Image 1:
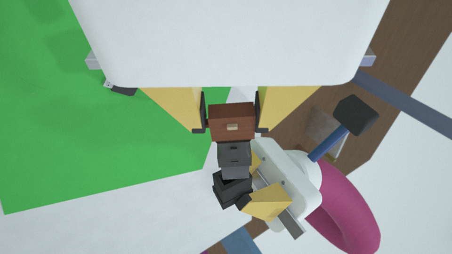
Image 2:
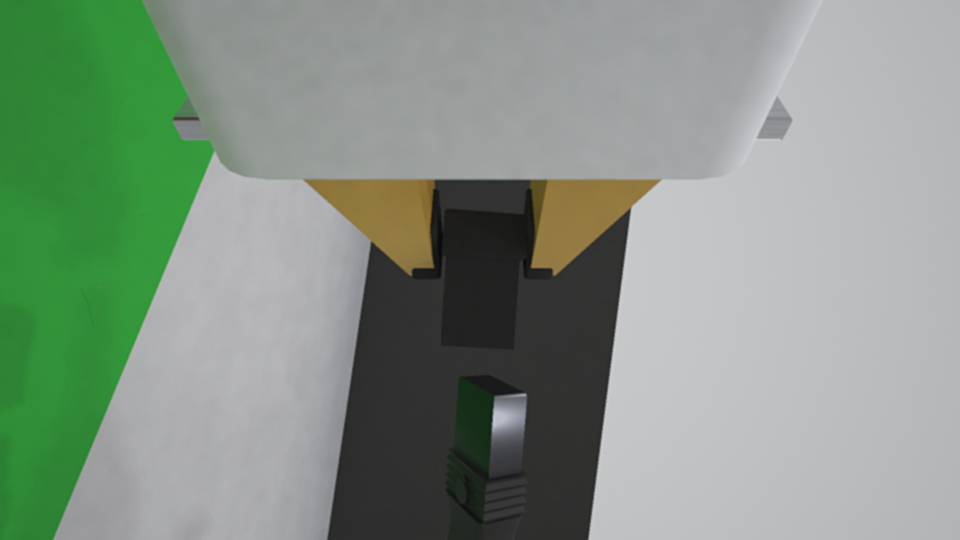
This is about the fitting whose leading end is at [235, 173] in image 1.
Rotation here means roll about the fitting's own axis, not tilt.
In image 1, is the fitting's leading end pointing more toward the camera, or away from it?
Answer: away
